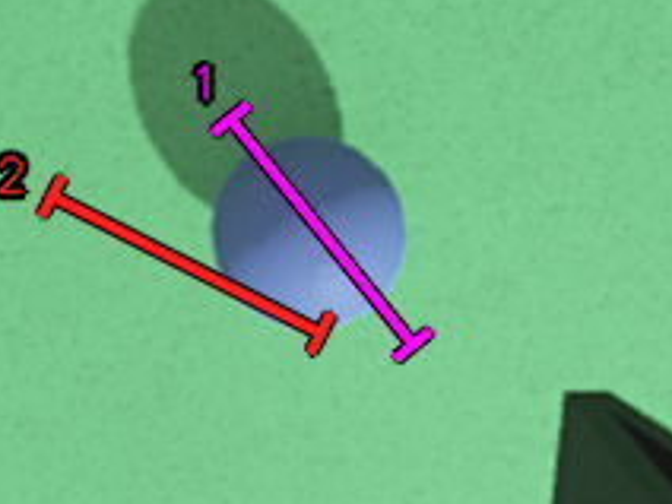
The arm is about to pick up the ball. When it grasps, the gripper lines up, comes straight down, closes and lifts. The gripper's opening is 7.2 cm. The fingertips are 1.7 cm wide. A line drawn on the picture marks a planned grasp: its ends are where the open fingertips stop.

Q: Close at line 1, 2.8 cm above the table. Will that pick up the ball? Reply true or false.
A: true
